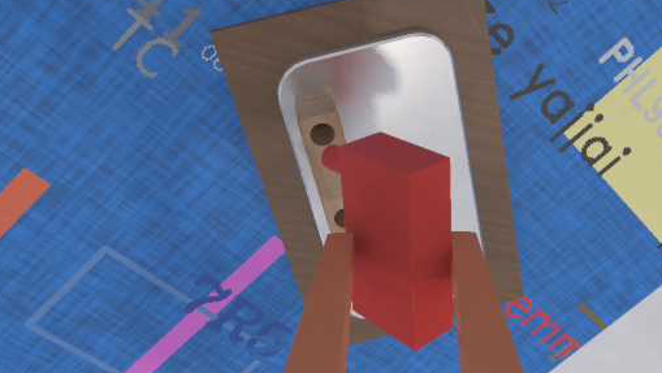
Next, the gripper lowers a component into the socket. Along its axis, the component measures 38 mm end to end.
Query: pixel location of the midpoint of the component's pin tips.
[335, 207]
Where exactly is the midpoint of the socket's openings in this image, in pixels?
[334, 177]
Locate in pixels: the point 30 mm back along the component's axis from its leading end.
[409, 246]
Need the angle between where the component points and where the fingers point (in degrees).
42°
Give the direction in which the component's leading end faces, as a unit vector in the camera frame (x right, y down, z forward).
[-0.67, -0.29, 0.68]
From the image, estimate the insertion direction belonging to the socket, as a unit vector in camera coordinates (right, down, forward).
[-0.19, -0.48, 0.86]
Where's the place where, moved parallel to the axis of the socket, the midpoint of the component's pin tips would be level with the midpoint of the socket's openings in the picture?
[325, 160]
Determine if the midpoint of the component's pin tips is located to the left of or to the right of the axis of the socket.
left
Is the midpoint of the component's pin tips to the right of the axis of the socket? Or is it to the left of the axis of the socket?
left
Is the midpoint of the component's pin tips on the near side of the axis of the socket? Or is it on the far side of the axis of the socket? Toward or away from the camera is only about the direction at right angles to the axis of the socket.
near side
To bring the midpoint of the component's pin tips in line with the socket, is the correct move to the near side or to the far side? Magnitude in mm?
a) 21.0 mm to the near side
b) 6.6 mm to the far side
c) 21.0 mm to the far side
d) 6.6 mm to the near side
b
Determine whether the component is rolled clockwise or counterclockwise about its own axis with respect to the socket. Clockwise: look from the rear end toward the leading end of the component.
clockwise
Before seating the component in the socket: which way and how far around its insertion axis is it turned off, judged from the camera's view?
clockwise 10°
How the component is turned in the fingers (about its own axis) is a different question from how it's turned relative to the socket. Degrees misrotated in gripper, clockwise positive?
-3°
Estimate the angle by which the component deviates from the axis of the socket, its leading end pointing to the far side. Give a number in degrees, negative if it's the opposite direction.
+1
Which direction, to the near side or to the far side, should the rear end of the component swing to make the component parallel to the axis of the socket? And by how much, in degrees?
far side, 1°
